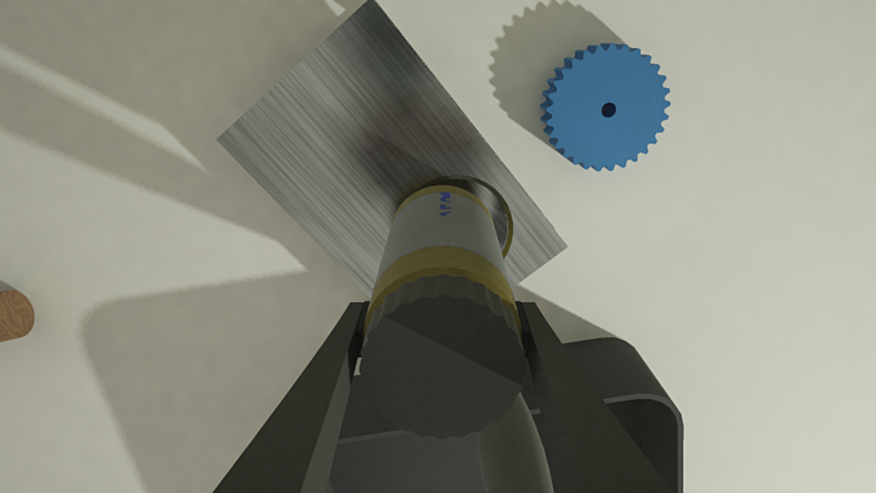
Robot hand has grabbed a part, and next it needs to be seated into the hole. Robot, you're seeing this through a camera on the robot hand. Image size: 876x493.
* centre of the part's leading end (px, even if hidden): (442,234)
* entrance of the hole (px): (455,232)
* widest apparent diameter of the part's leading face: 93 px
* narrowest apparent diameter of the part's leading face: 88 px
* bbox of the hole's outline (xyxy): [402, 179, 508, 280]
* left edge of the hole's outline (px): (403,240)
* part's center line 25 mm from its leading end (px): (442,256)
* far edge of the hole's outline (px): (463,280)
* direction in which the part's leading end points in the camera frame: [0.00, -0.35, 0.94]
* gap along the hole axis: 1.9 mm
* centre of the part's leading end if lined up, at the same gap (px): (455,233)
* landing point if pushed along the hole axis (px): (442,232)
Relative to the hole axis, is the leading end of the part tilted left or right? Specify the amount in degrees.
2° right
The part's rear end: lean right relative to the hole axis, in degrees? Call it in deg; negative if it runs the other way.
-2
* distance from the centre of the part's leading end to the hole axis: 5.4 mm
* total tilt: 3°
